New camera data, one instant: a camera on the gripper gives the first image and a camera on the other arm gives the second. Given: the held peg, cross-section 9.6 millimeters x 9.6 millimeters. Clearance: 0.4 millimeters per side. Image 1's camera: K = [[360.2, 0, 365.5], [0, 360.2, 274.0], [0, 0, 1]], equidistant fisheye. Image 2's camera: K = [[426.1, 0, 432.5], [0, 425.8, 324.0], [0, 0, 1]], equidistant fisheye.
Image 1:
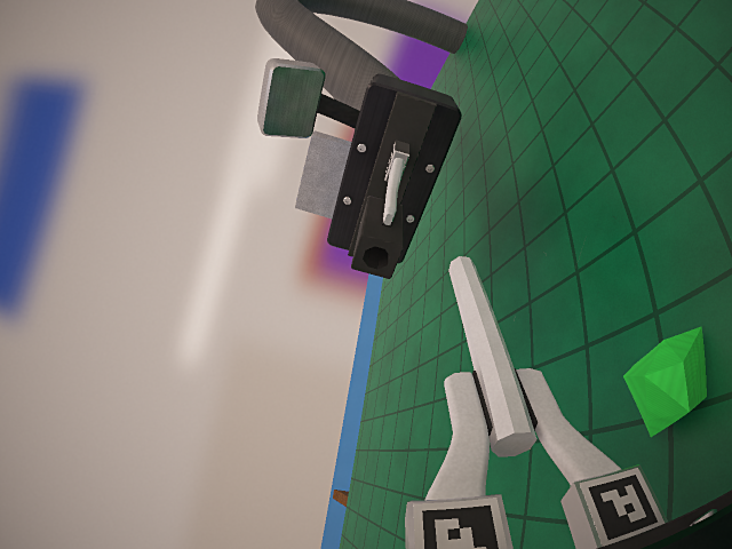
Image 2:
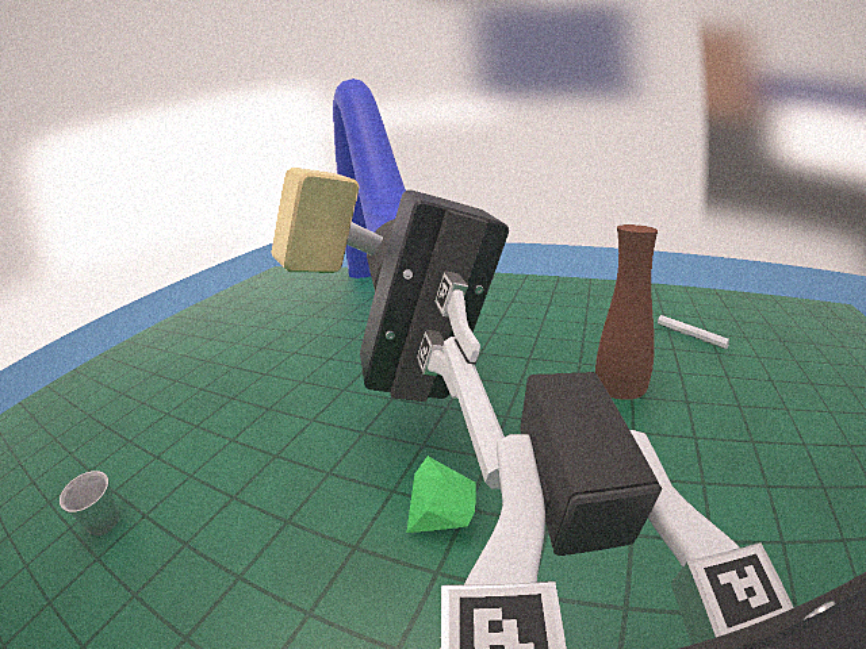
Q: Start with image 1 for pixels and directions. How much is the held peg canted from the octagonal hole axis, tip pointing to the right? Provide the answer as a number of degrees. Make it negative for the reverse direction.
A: -2.4
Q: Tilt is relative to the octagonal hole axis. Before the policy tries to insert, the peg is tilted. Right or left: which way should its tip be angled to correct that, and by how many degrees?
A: Right, 2.4 degrees
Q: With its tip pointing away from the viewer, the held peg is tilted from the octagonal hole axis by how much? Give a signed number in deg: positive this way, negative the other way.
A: 6.2
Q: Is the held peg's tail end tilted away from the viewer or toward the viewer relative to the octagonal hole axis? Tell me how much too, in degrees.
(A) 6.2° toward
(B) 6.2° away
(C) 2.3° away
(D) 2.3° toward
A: A
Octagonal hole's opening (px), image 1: (376, 258)
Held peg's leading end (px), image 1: (461, 267)
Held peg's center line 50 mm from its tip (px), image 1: (490, 357)
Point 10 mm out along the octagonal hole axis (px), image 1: (374, 273)
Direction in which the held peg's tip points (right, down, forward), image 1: [0.06, -0.50, 0.86]
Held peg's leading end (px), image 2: (502, 477)
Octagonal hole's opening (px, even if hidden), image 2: (557, 402)
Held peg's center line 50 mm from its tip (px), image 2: (467, 382)
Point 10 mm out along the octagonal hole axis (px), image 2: (547, 379)
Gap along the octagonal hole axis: 5.3 mm
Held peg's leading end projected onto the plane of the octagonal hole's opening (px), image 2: (504, 491)
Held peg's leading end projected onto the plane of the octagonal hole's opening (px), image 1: (460, 260)
